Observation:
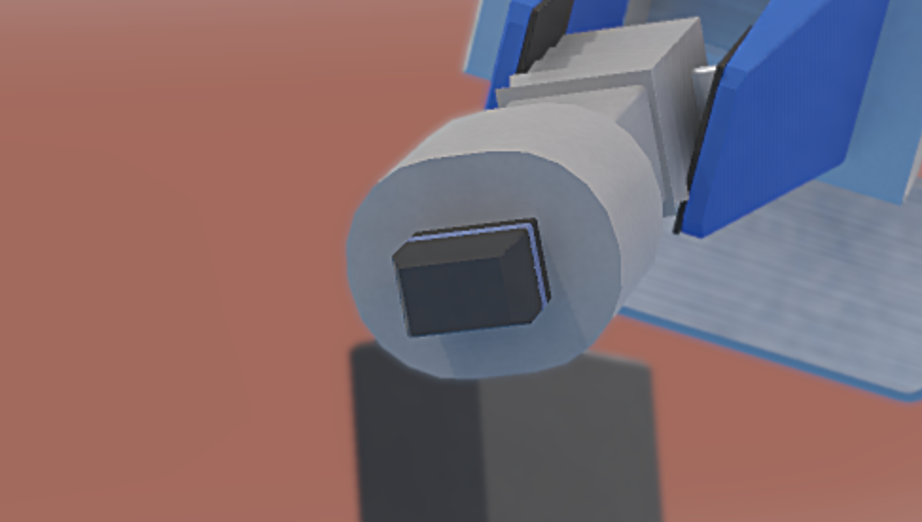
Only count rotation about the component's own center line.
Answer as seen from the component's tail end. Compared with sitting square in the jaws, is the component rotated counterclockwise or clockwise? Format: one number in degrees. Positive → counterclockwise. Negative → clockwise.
-24
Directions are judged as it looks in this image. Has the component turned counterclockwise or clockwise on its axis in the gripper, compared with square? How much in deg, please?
Counterclockwise, 24 degrees
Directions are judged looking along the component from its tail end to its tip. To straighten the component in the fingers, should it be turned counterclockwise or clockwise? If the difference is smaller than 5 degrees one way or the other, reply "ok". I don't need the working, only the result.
Counterclockwise
